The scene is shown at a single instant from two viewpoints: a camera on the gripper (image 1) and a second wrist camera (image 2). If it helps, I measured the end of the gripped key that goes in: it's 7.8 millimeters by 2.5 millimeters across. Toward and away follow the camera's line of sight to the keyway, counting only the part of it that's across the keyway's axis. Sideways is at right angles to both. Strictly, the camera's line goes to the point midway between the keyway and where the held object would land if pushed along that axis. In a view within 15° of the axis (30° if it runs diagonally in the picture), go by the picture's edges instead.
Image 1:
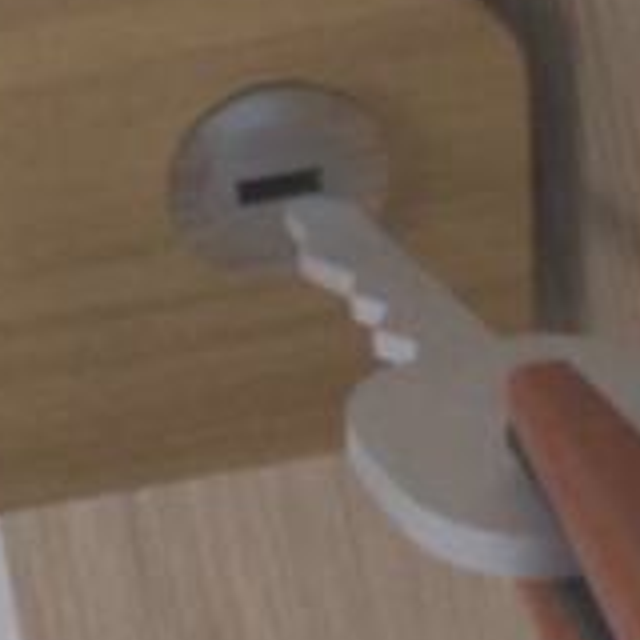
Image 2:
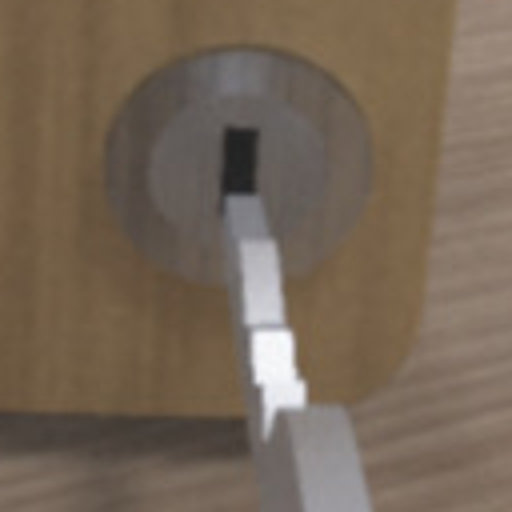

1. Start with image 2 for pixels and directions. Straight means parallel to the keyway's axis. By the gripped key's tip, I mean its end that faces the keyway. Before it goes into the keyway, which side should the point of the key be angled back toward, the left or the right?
It should be angled back toward the right.
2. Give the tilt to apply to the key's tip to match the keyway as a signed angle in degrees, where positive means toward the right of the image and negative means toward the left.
+3°
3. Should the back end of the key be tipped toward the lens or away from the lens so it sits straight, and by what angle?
Toward the lens, 4°
